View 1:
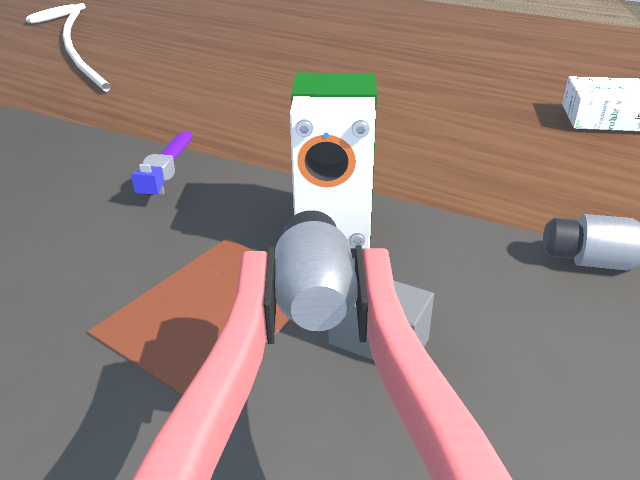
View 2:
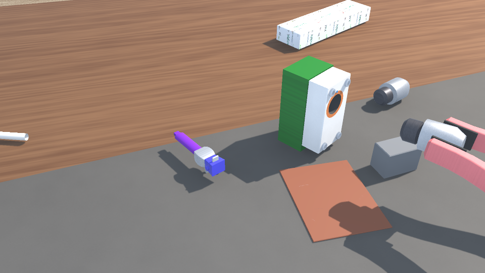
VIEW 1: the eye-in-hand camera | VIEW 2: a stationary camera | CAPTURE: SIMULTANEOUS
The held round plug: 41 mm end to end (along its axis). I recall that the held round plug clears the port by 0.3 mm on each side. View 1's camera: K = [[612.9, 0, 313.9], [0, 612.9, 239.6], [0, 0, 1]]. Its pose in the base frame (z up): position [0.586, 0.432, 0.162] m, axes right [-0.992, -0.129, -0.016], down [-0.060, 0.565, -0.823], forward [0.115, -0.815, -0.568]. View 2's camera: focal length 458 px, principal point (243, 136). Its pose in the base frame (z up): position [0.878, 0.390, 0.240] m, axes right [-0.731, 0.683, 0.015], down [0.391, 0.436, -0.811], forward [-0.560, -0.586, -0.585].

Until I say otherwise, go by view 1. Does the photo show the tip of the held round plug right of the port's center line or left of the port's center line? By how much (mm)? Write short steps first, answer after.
Tip at (310, 230), port at (326, 161)
Gap along the axis ≈ 58.8 mm
Pushed straight in, it lands at (319, 147)
Its miss has a component of 8.5 px left
Scale that way ≈ 2.53 px/mm
Offset = 8.5 / 2.53 = 3.4 mm
Answer: 3.4 mm left
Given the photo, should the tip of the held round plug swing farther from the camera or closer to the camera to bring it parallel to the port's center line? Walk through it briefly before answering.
If it were straight, the held round plug would be seen about 34° from end-on
It's seen about 30° from end-on
Its rear end leans 34 - 30 = 4° closer to the camera, so its tip points farther from the camera
Answer: Closer
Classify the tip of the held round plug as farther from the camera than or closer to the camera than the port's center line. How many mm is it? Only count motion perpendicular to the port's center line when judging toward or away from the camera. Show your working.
View 1: tip at (310, 230), port at (326, 161)
View 2: tip at (403, 128), port at (334, 104)
Let g be the gap along the axis, d the offset away from view 1's camera, and s the offset to the right in view 1
s ≈ -3.4 mm
In view 1 it looks 21.7 mm out along the axis: 0.46 g + 0.89 d + 0.01 s = 21.7
In view 2 it looks 51.0 mm out along the axis: 0.91 g + 0.2 d + 0.37 s = 51.0
Solving: g = 58.7 mm, d = -5.9 mm
Answer: 5.9 mm closer
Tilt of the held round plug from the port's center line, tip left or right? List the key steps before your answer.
Tip at (310, 230)
30 mm back along its center line: (316, 285)
If it were straight, that would be at (303, 291)
The difference has a component of 12.4 px right
At about 3.67 px/mm, that's 12.4 / 3.67 = 3.4 mm
Its rear end leans asin(3.4 / 30) = 7° that way, so its tip points left
Answer: Left
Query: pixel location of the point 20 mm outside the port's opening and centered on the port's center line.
(324, 186)
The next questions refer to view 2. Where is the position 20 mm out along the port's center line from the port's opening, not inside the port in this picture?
(356, 113)
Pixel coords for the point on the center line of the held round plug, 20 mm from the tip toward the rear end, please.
(431, 136)
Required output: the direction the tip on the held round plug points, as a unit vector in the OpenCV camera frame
[-0.81, -0.30, 0.50]
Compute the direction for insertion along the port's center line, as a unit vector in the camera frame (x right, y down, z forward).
[-0.73, -0.41, 0.54]
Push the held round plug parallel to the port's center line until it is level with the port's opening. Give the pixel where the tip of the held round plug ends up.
(333, 98)
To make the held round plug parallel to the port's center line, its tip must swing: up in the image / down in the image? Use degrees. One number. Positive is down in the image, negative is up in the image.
-7
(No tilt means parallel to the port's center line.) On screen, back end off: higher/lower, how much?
Higher, 7°
